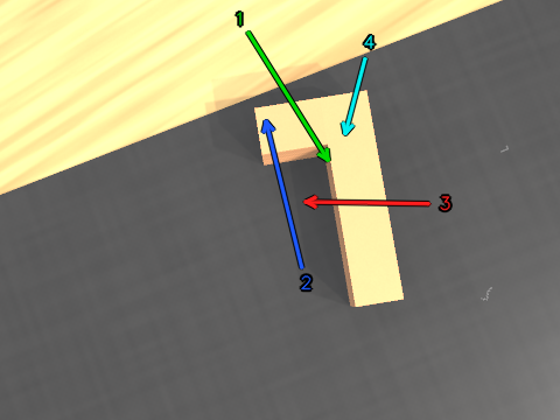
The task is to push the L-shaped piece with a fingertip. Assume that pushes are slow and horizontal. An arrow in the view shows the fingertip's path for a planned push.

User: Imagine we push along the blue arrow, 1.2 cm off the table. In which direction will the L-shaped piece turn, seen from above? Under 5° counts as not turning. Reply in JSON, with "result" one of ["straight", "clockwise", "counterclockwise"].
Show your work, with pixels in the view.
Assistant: The push goes from (301, 267) to (266, 121).
In the view, it goes mostly up.
The center of mass is at (342, 184).
The push's line passes left of the center of mass.
Pushing up, left of the center of mass, turns it clockwise.
Answer: {"result": "clockwise"}
